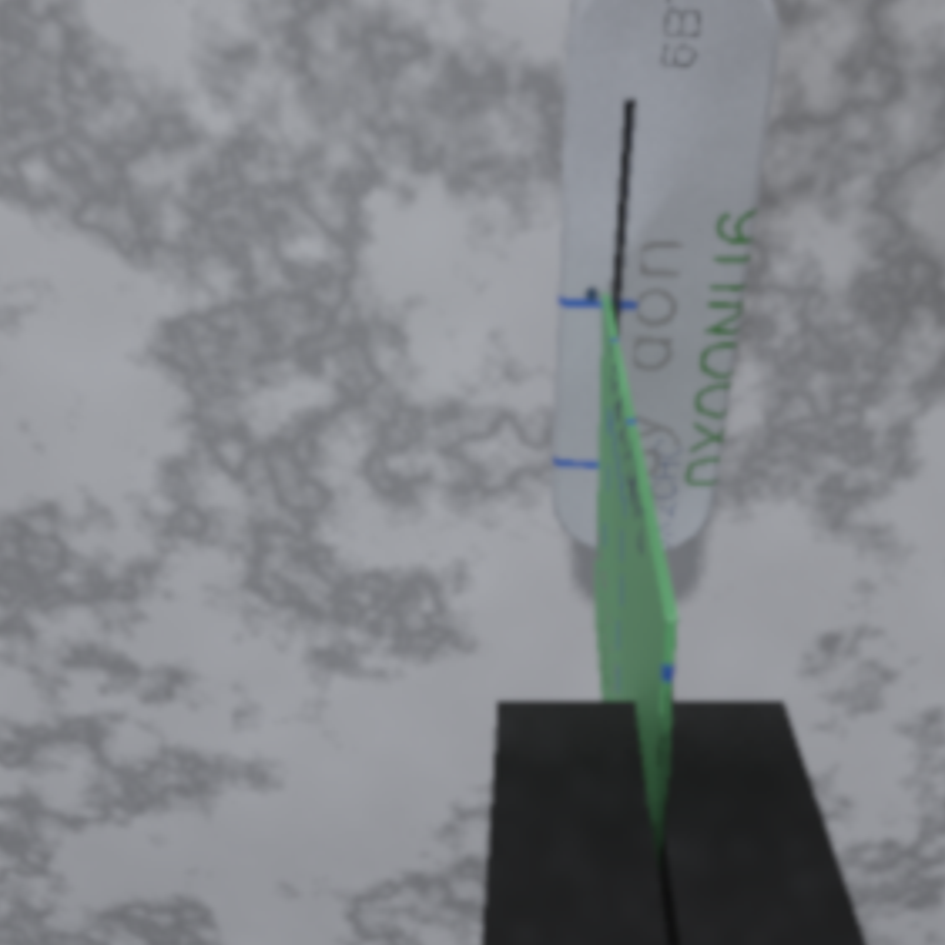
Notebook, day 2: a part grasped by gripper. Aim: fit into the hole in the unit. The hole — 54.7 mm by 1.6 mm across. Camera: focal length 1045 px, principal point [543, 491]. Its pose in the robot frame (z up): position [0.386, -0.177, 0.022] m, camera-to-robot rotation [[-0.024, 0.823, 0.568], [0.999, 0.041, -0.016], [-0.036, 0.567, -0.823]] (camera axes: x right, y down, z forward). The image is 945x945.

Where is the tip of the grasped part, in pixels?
[600, 465]

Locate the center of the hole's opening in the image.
[616, 294]

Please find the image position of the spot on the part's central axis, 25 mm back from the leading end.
[610, 542]

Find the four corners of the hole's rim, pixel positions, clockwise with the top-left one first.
[623, 104], [636, 104], [611, 450], [601, 449]

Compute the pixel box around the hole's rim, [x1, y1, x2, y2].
[601, 104, 636, 450]

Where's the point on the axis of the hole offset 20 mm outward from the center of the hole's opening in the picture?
[620, 358]

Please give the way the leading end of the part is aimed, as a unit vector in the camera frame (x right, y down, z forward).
[0.00, -0.43, 0.90]

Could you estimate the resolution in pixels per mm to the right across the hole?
6.9

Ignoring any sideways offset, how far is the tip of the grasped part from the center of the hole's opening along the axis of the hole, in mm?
5 mm

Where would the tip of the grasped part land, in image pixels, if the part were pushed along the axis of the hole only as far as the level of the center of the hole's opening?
[600, 447]

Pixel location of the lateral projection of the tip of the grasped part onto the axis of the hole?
[617, 309]

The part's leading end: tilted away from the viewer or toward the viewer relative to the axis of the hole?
Away

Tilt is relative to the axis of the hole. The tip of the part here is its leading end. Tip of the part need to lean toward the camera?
Yes

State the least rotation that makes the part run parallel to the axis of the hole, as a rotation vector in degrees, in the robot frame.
[2, 9, 0]

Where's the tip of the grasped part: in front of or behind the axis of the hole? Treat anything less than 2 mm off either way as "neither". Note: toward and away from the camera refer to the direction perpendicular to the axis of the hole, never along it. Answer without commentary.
Behind

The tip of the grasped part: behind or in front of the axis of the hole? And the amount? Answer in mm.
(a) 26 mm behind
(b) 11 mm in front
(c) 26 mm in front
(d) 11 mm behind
a

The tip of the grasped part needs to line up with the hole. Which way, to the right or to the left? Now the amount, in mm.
3 mm right

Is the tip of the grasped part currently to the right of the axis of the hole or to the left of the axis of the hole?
Left

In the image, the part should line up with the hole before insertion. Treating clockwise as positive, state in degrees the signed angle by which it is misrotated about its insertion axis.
-2°

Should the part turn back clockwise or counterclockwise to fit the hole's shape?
clockwise

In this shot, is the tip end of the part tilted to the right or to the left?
It's tilted to the left.

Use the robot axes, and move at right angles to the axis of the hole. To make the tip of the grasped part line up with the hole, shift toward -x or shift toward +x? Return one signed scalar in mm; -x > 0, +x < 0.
26

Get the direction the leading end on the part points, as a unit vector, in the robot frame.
[0.16, -0.03, -0.99]
